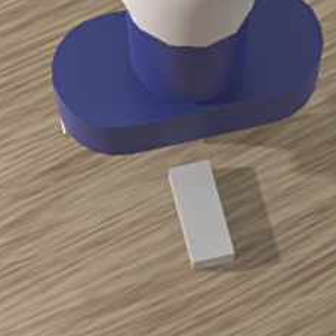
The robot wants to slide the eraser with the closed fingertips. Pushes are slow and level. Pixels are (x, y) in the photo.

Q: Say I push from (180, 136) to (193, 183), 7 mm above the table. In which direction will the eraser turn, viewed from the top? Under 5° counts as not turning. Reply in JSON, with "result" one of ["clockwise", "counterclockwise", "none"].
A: {"result": "none"}
